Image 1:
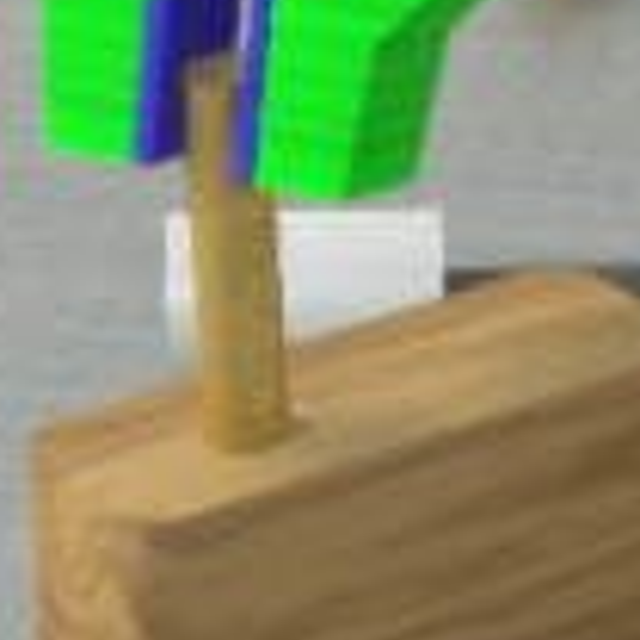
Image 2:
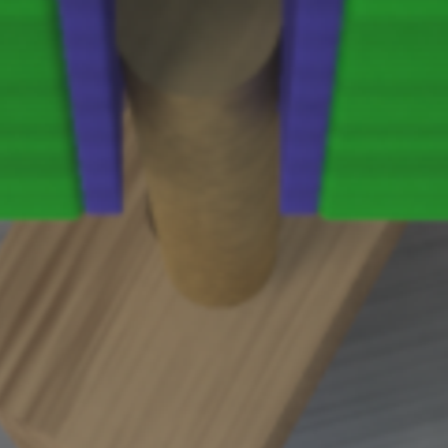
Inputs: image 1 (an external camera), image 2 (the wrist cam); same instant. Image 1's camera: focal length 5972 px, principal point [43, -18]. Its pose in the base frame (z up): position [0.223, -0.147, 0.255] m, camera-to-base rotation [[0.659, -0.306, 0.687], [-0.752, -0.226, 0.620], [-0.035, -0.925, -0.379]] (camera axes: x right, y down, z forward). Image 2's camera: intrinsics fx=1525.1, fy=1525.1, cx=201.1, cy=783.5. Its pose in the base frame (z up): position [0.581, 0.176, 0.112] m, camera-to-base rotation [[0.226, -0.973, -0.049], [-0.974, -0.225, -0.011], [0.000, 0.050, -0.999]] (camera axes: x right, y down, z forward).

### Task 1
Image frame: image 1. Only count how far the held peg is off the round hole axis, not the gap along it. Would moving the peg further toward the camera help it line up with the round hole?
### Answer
No
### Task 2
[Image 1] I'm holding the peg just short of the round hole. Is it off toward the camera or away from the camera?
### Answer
It's off toward the camera.
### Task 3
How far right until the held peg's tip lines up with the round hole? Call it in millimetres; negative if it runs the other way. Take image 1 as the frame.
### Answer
1
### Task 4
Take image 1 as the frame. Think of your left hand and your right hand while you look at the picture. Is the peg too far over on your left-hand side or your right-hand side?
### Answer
It's too far over on the left-hand side.
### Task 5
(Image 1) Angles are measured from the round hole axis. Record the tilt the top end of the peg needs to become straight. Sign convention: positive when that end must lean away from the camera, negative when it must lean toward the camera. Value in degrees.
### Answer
-1.9°
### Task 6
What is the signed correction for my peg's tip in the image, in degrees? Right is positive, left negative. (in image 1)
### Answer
-1.7°
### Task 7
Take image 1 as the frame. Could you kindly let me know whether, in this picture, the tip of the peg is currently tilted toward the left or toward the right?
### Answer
The tip is tilted toward the right.
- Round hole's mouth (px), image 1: [260, 423]
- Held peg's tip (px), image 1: [246, 436]
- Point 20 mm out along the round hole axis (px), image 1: [255, 231]
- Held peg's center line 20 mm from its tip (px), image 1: [234, 241]
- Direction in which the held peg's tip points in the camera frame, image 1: [0.06, 0.94, 0.35]
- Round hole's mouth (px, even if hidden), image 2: [215, 201]
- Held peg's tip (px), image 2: [219, 250]
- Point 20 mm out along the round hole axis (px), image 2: [218, 91]
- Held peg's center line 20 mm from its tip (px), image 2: [209, 146]
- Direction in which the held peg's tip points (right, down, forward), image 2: [0.04, -0.03, 1.00]
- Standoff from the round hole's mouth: 0 mm
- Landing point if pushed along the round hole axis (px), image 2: [219, 252]
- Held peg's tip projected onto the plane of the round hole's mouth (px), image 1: [246, 439]
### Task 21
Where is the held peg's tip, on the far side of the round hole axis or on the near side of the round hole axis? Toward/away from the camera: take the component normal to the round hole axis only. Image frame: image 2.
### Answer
Near side
